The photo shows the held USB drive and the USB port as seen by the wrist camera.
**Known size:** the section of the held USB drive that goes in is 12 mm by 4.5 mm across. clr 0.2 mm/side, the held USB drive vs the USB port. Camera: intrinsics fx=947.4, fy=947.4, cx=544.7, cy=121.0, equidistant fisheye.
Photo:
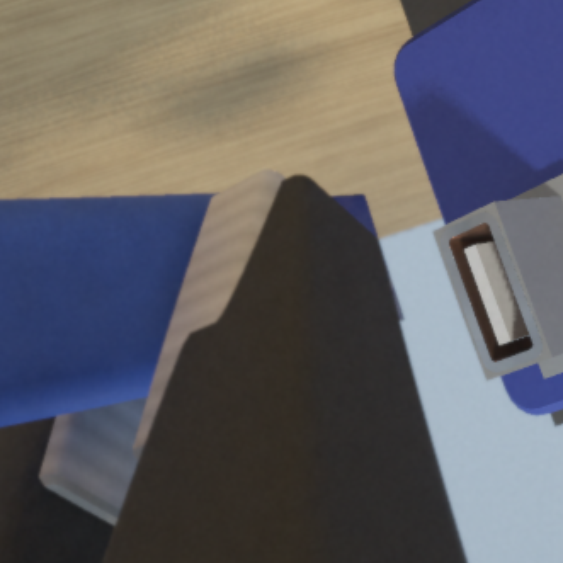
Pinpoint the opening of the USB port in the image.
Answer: (490, 292)
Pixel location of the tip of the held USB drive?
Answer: (368, 263)
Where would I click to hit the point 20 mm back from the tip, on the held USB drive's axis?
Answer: (198, 287)
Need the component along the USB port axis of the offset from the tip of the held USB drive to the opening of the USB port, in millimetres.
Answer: 7.8
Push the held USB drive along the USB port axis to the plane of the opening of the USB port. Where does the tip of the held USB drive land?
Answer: (419, 256)
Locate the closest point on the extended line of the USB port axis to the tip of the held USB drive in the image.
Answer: (441, 304)
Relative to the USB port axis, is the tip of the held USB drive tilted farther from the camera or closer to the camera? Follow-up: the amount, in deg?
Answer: 0.0 degrees
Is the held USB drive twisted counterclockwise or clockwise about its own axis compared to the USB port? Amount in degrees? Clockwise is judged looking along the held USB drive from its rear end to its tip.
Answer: 1.6 degrees clockwise
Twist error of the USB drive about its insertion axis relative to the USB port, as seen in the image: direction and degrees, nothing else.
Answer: clockwise 1.6°
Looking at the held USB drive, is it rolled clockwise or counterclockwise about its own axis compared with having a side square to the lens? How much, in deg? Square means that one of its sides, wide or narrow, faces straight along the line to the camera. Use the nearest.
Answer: 11.6 degrees counterclockwise
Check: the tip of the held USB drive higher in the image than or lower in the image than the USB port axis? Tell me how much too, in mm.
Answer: 4.6 mm higher
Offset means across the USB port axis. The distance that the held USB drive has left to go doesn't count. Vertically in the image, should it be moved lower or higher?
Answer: Lower
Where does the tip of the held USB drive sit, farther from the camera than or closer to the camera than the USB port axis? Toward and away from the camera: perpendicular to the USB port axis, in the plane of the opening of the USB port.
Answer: Farther
